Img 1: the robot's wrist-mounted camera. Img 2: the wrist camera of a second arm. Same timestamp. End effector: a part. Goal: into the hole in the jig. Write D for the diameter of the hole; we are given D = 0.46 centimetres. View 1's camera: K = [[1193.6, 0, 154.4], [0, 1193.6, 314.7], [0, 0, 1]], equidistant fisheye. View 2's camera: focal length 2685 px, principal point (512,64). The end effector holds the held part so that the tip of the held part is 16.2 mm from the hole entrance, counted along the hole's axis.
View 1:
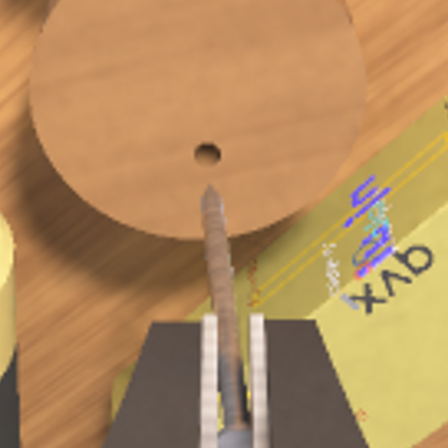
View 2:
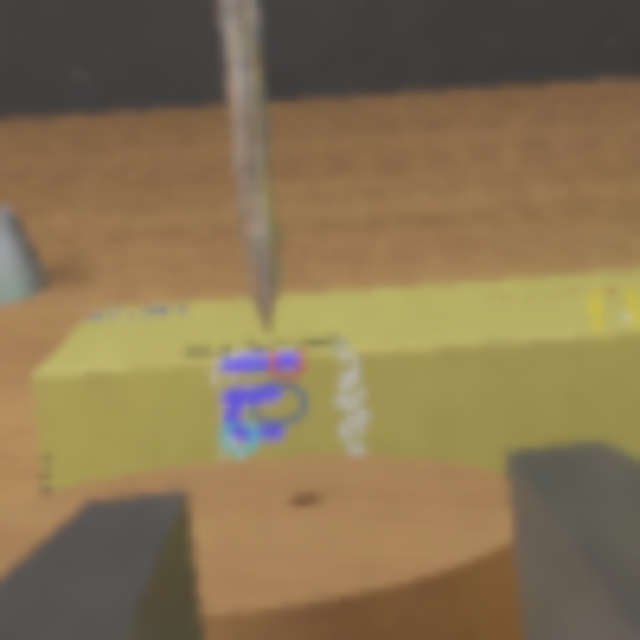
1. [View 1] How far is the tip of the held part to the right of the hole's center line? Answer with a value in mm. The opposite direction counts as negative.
0
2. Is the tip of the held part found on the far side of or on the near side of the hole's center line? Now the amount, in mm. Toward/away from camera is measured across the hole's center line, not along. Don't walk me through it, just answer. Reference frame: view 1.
near side, 4 mm
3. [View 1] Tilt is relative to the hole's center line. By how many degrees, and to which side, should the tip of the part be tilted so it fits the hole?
2.7° to the right
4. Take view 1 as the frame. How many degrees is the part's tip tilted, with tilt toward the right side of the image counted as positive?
-2.7°
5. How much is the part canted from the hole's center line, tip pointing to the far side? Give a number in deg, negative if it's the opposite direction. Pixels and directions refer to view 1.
-1.7
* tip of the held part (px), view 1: (209,184)
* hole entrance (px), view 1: (207,154)
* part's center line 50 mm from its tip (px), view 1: (234,401)
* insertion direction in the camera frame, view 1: [0.03, -0.59, 0.81]
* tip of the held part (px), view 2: (267,333)
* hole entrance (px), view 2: (313,499)
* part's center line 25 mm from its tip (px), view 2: (243,59)
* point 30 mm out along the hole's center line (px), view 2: (287,177)
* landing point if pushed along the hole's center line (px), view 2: (282,507)
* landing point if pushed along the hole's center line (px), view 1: (208,136)
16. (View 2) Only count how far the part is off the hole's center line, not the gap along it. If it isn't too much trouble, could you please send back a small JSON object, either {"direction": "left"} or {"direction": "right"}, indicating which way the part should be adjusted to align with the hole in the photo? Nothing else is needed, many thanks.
{"direction": "right"}
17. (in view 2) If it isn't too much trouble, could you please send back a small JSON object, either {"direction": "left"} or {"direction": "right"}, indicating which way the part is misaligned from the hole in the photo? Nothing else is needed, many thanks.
{"direction": "left"}
